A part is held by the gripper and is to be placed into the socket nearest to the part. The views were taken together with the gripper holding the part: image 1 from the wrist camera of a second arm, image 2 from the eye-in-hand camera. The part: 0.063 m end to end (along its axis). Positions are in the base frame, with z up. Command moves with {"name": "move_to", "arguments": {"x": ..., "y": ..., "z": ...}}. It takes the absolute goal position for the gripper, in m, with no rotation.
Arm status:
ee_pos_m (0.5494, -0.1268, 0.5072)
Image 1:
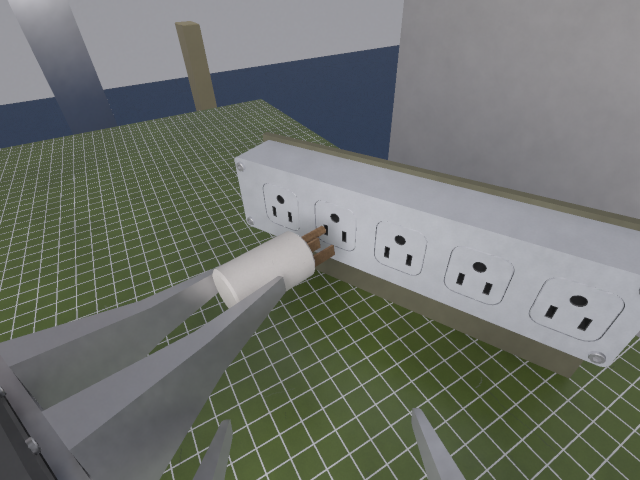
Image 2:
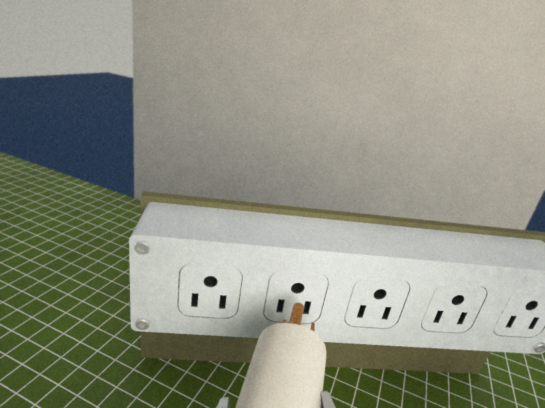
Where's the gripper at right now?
(0.5494, -0.1268, 0.5072)
